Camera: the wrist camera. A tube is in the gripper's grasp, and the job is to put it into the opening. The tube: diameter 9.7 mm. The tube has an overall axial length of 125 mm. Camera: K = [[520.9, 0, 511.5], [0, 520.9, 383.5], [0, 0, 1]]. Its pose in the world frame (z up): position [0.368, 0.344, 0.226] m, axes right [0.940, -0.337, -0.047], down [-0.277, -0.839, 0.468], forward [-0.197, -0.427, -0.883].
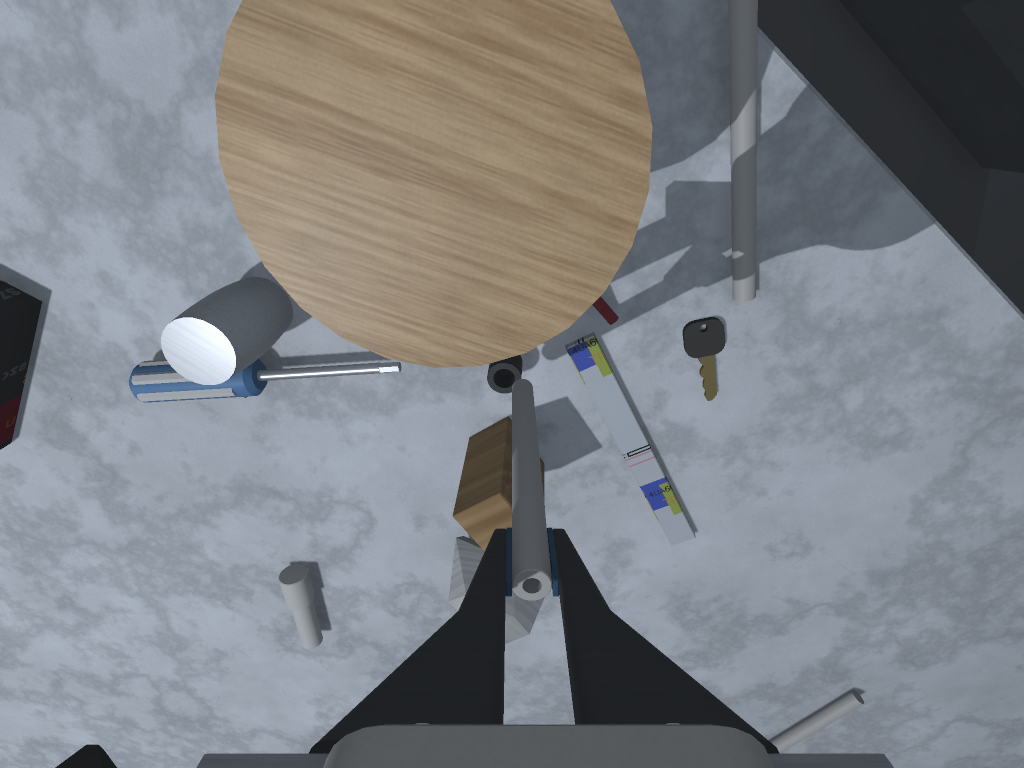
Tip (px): (522, 388)
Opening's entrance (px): (504, 378)
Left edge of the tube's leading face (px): (511, 387)
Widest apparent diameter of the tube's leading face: 21 px
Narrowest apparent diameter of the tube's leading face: 19 px
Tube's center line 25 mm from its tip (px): (523, 411)
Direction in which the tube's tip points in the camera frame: [0.00, -0.37, 0.93]
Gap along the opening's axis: 0.0102 m
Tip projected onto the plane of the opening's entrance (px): (523, 378)
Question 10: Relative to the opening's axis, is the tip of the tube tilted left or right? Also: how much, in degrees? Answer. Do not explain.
2 deg left
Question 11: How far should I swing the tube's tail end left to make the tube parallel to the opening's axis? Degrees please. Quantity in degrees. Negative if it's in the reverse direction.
2
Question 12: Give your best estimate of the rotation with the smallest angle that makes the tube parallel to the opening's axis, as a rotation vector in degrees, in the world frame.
[5, -5, 0]
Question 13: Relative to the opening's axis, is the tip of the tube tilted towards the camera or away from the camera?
Away
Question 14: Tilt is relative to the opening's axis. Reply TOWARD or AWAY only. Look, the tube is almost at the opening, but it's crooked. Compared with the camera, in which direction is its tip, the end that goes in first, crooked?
AWAY
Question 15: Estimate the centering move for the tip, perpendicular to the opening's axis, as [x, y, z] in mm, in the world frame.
[-8.6, 2.8, 0.0]
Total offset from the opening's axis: 0.0091 m
